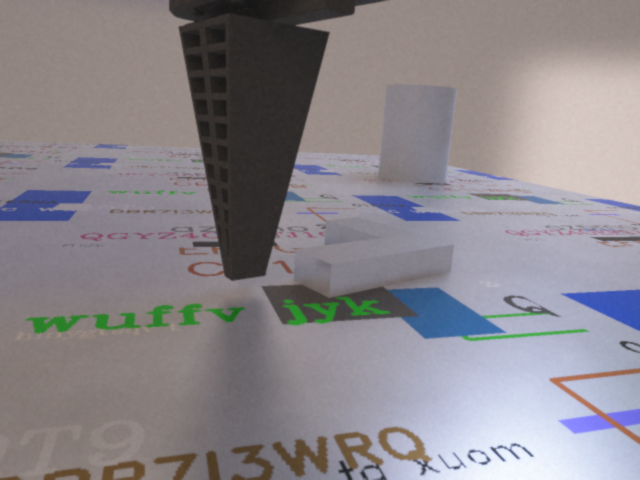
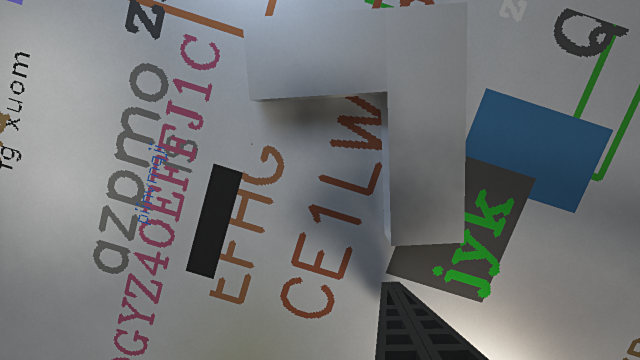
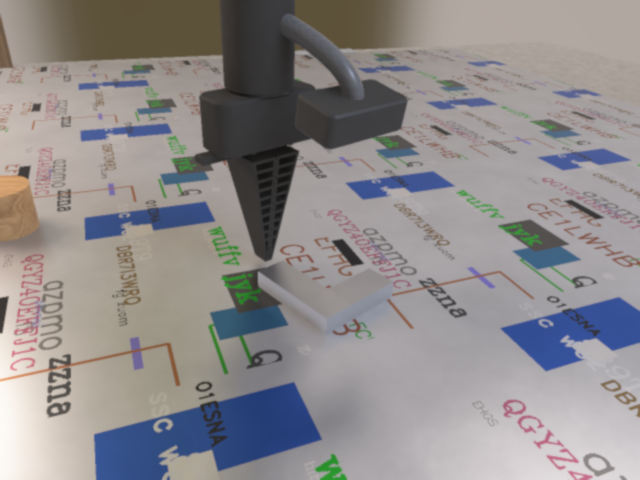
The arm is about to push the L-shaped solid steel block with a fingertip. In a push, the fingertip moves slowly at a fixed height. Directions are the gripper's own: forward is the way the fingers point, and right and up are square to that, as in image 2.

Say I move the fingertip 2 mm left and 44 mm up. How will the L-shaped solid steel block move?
It slides along with almost no turn.
